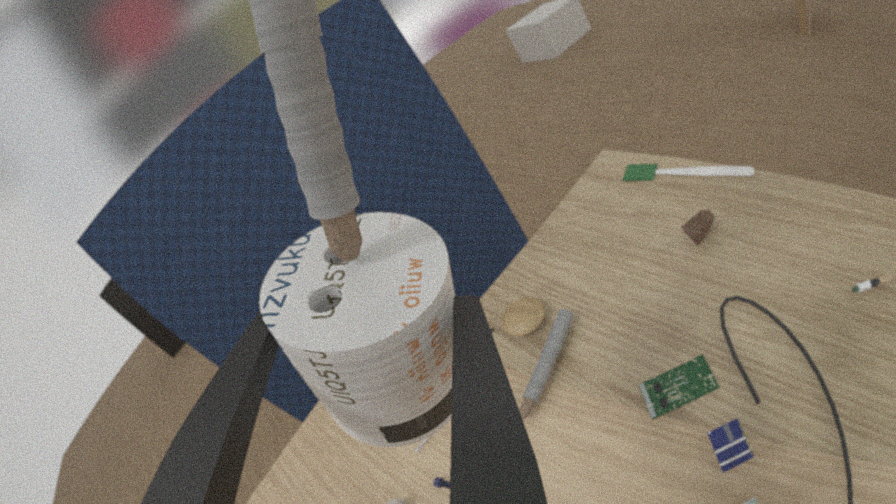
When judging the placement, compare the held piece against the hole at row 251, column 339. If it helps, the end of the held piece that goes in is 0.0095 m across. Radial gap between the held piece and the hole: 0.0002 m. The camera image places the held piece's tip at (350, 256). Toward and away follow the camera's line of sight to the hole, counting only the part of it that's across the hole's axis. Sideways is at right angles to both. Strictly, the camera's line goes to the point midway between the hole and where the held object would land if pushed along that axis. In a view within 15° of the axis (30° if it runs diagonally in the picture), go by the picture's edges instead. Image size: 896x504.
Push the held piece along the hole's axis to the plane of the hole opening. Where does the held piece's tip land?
(352, 262)

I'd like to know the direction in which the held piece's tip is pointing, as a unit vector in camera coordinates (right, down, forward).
[0.12, 0.82, 0.56]

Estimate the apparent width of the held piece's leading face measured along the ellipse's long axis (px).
19 px

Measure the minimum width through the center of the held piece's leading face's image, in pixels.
10 px

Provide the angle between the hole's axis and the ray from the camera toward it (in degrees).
54°

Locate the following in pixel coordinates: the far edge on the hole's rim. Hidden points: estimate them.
(336, 242)

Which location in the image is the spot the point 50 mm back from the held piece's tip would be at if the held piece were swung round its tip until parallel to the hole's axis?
(294, 85)

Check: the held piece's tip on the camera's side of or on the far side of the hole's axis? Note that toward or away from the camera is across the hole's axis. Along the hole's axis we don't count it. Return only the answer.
Camera's side

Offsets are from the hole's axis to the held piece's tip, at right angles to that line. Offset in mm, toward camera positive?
7.4 mm

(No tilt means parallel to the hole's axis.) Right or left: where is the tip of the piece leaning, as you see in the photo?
left

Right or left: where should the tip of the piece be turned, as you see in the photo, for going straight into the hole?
right

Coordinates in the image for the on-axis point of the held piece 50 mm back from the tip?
(300, 80)

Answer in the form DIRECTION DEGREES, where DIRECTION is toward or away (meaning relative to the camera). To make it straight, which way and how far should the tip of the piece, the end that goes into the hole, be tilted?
away 5

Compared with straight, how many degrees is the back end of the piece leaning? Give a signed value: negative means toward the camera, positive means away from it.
+5°

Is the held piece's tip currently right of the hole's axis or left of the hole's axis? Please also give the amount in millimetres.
Right, 2.5 mm

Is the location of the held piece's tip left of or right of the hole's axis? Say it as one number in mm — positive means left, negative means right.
-2.5

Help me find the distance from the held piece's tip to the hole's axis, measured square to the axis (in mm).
7.8 mm
